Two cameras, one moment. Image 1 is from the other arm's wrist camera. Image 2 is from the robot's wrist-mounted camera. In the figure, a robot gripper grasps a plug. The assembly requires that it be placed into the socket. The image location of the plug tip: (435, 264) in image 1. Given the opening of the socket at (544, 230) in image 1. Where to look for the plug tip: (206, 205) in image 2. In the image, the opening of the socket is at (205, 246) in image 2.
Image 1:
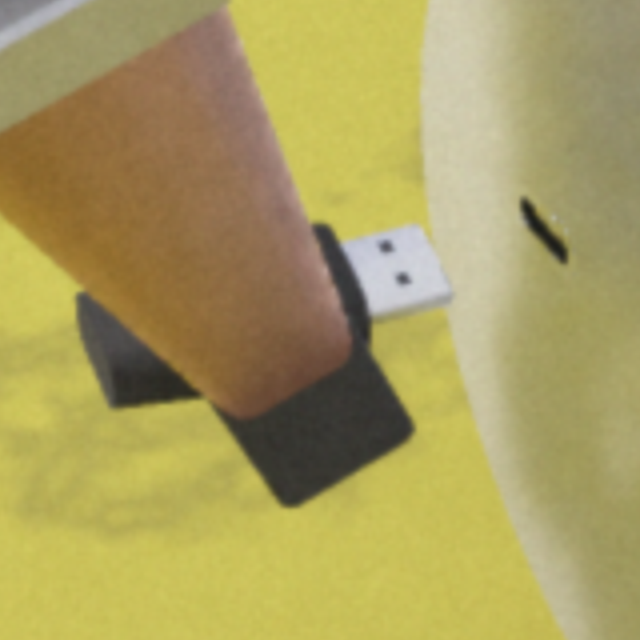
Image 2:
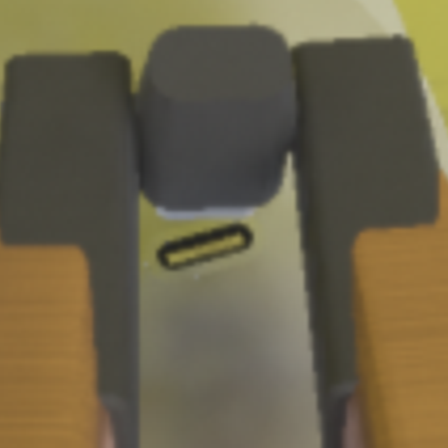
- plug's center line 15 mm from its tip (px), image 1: (245, 312)
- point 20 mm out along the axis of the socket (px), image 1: (303, 298)
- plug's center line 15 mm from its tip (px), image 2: (213, 131)
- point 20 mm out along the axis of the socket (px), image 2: (198, 166)
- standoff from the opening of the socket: 9 mm
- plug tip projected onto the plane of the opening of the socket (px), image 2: (208, 239)
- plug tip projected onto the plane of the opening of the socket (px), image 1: (541, 233)
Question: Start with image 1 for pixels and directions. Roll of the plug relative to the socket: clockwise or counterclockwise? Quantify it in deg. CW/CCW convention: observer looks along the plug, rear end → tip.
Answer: 14° clockwise
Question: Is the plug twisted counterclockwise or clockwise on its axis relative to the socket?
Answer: clockwise
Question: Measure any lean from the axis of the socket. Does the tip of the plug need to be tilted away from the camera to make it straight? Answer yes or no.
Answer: yes
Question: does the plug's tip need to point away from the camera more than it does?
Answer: yes
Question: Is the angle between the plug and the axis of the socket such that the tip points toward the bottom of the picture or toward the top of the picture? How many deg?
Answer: 1° down
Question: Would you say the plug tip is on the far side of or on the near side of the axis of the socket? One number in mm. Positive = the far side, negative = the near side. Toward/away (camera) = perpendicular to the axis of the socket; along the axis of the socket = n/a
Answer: 1
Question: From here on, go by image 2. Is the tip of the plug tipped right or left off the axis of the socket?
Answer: left
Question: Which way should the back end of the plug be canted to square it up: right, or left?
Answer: It should be canted left.
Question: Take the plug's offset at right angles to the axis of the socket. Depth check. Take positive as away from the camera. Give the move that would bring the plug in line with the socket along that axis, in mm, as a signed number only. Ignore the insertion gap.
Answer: -1
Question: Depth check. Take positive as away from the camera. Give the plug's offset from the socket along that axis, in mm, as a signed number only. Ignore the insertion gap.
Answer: +1
